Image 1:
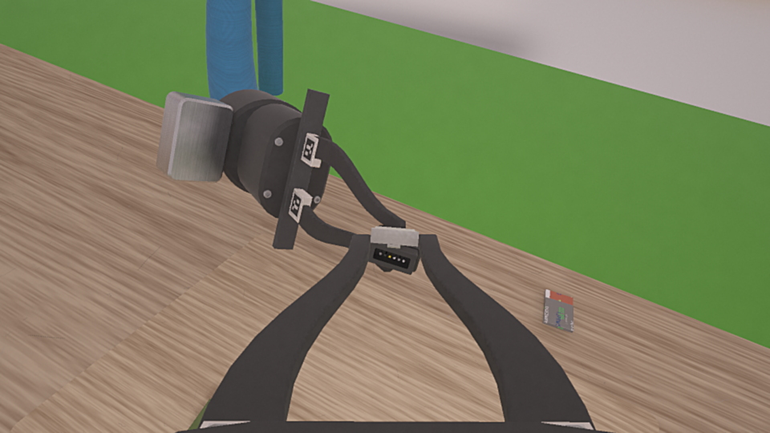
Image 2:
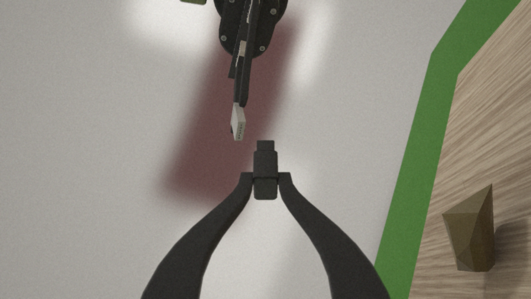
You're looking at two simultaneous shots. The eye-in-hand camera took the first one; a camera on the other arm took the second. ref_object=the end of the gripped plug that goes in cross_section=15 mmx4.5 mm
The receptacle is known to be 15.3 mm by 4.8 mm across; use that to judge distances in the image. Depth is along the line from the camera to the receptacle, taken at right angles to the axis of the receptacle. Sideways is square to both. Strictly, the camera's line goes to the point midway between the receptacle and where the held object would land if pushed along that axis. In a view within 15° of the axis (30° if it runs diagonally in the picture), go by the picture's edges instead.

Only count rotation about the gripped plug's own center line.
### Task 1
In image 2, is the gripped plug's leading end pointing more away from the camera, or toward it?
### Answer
toward
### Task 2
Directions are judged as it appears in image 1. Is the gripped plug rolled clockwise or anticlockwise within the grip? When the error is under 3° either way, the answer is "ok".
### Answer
clockwise
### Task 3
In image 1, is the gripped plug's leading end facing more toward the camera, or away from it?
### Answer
away
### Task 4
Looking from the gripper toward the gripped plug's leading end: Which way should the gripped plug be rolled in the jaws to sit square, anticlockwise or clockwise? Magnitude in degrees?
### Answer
anticlockwise, 5°
